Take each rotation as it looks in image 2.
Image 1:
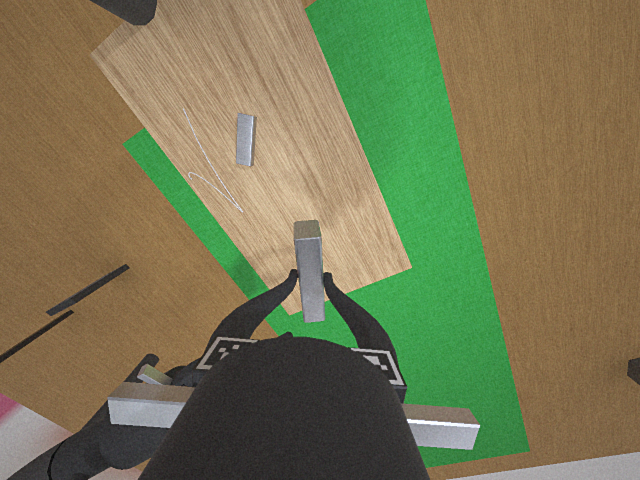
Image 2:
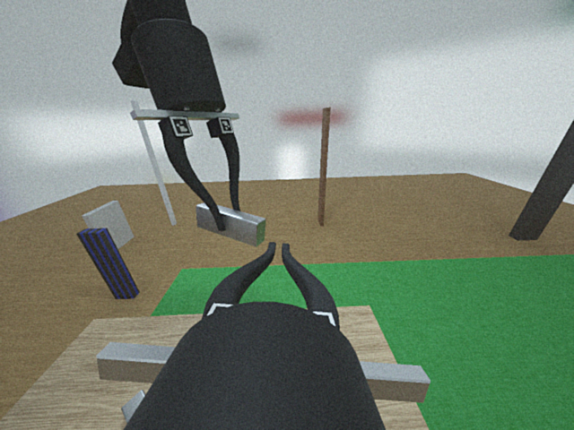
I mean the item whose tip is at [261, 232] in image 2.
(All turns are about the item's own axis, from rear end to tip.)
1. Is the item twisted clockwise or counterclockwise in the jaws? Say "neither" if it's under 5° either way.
Clockwise

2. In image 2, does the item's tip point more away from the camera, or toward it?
Toward

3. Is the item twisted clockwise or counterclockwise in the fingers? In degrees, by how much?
Clockwise, 7°
